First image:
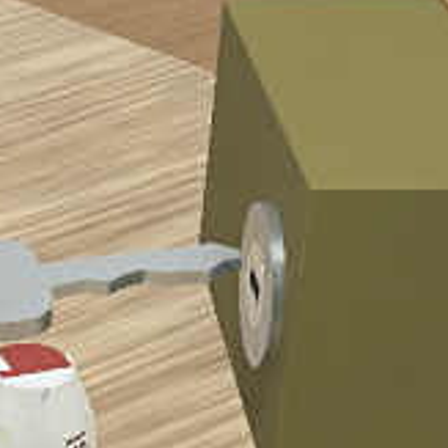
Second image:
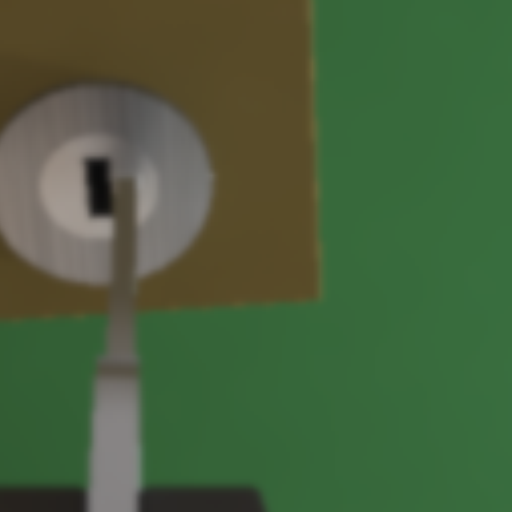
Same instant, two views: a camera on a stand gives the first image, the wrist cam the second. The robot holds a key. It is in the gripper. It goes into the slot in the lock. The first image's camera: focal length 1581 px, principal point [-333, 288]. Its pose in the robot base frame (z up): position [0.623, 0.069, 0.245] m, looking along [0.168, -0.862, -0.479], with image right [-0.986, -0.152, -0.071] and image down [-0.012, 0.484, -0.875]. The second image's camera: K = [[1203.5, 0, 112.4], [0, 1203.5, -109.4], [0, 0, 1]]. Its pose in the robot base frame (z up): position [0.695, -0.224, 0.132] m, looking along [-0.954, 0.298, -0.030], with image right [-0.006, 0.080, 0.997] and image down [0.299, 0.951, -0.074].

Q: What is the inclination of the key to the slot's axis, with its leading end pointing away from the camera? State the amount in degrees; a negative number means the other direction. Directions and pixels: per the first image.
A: 9
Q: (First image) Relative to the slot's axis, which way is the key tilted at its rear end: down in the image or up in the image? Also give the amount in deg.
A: Down, 7°
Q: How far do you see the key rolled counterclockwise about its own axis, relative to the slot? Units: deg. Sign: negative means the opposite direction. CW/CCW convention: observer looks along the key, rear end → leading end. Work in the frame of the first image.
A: -5
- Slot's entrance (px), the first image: [254, 284]
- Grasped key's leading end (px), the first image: [240, 260]
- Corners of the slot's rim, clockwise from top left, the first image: [251, 263], [260, 288], [258, 305], [249, 280]
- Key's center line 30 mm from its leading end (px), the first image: [43, 283]
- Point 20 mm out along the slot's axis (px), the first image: [119, 283]
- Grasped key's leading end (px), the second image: [126, 181]
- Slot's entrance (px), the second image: [99, 187]
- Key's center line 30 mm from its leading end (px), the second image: [119, 416]
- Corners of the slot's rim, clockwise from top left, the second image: [82, 157], [109, 155], [115, 216], [88, 218]
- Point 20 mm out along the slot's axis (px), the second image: [95, 297]
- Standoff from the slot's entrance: 0.0022 m
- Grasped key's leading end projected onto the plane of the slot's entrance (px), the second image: [126, 171]
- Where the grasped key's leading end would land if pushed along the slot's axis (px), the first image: [255, 260]
